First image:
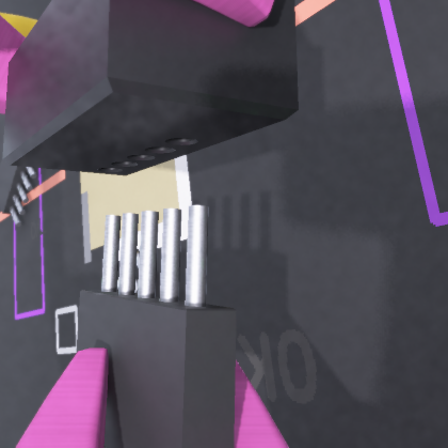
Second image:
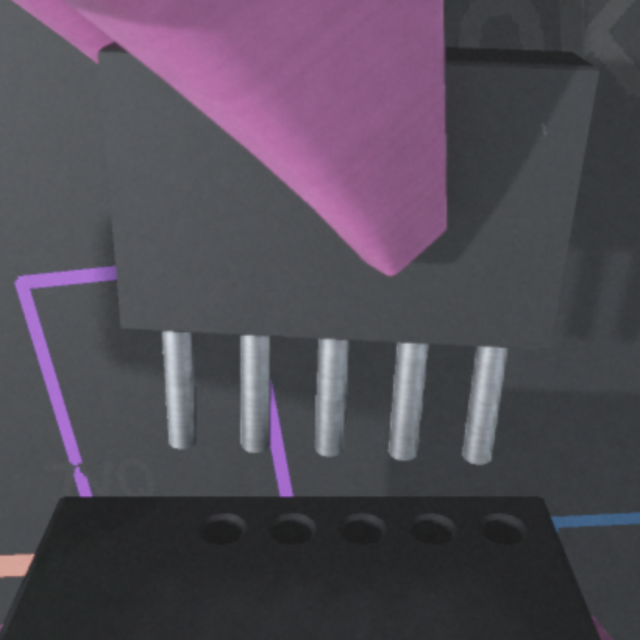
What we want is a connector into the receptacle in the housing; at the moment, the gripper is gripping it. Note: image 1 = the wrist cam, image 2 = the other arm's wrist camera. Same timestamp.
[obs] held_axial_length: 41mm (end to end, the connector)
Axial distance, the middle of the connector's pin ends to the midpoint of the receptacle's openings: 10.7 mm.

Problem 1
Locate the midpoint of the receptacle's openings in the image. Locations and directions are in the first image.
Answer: (141,157)

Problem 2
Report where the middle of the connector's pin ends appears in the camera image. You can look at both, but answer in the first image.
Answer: (150,211)

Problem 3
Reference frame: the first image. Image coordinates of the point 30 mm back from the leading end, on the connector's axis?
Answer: (142,383)

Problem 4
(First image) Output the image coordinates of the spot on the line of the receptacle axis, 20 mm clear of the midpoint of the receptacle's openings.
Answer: (139,263)

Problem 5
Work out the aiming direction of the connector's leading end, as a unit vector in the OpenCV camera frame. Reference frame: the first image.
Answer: [0.04, -0.99, 0.17]

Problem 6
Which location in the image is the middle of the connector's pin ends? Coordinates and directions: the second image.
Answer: (329,448)

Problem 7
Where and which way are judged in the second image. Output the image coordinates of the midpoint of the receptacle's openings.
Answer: (362,528)

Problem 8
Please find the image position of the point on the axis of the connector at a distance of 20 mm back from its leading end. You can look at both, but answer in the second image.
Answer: (336,278)

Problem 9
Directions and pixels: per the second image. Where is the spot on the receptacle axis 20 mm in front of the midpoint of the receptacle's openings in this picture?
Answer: (367,374)

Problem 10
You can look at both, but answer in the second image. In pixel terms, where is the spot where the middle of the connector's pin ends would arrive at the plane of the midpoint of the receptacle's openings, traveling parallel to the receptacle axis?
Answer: (328,527)

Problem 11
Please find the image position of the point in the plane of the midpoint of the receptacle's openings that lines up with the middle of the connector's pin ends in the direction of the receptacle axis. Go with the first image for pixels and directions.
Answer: (151,154)

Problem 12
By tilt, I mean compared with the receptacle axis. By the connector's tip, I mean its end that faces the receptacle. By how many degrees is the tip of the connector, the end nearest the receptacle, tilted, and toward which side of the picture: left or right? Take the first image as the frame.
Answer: 2° to the right

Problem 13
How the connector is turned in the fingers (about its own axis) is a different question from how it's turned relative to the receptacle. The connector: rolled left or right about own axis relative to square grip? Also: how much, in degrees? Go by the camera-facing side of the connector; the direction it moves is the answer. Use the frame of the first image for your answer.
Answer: right, 30°

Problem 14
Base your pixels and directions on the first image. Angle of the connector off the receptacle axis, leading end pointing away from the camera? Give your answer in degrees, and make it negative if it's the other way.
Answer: -1

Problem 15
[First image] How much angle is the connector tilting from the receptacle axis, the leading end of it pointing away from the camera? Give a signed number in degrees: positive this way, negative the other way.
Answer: -1

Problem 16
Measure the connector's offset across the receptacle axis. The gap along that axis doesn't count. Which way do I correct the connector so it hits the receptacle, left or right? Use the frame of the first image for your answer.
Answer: left

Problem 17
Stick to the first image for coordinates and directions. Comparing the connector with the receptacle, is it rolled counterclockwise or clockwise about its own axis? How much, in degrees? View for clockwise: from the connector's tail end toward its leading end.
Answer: clockwise, 3°

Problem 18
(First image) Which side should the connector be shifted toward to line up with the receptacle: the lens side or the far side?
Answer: the far side

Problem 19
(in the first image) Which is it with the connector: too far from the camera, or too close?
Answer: Too close to the camera, 3.4 mm.

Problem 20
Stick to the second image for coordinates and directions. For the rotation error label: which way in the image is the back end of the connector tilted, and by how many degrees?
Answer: Right, 2°

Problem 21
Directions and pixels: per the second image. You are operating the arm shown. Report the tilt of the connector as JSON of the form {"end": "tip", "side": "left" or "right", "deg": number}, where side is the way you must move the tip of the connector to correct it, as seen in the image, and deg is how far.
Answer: {"end": "tip", "side": "right", "deg": 2}
